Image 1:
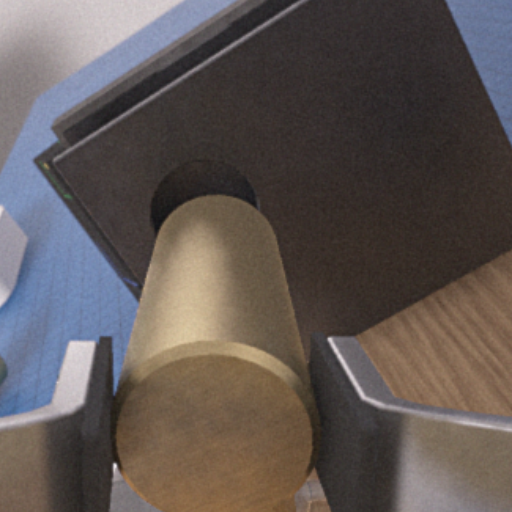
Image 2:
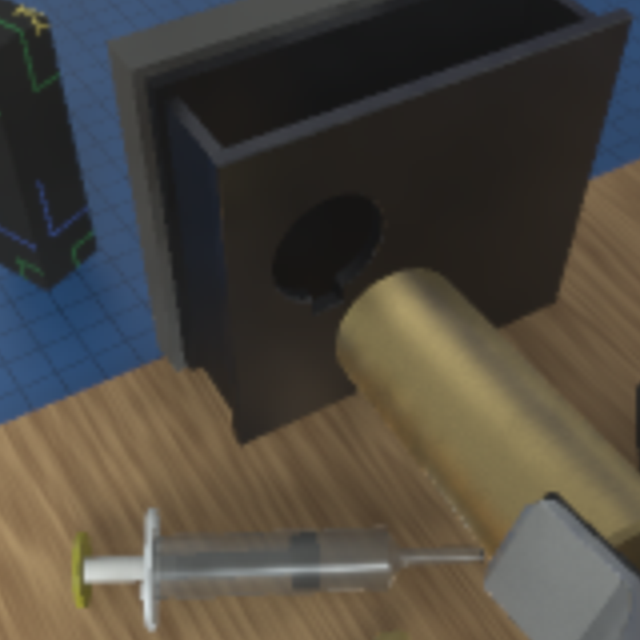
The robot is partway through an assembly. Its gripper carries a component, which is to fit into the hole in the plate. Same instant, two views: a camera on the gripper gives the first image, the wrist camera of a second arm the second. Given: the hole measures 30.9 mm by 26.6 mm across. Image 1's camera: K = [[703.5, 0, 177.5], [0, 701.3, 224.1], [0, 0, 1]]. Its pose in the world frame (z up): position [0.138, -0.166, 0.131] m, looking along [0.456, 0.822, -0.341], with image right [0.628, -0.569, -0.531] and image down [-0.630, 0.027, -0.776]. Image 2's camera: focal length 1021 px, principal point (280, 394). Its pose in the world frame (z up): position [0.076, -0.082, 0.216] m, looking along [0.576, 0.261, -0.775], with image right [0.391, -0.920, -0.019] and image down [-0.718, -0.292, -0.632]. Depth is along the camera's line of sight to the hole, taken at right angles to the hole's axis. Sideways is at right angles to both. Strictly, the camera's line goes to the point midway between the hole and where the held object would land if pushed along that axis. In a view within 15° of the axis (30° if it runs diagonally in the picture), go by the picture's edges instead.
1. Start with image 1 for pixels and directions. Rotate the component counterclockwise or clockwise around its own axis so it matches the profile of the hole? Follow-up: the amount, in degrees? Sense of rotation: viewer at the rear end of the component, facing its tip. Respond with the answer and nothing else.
4 degrees counterclockwise
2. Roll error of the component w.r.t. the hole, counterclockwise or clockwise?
Clockwise
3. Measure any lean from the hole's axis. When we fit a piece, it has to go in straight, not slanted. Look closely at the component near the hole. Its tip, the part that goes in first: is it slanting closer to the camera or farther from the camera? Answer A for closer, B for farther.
B
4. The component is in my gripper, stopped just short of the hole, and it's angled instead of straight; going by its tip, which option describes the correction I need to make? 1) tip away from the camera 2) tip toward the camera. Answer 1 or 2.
2
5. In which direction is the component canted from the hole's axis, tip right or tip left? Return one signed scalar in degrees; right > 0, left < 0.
6
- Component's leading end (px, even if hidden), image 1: (216, 252)
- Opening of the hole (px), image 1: (204, 213)
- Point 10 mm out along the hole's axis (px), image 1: (209, 228)
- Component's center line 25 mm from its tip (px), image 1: (215, 298)
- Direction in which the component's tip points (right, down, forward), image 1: [0.06, -0.30, 0.95]
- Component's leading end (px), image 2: (393, 323)
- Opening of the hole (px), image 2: (329, 249)
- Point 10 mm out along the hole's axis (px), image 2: (354, 279)
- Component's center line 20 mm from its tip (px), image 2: (447, 385)
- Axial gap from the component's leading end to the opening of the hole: 24.1 mm
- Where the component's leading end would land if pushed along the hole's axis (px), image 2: (329, 249)
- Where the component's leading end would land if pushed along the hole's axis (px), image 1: (205, 213)
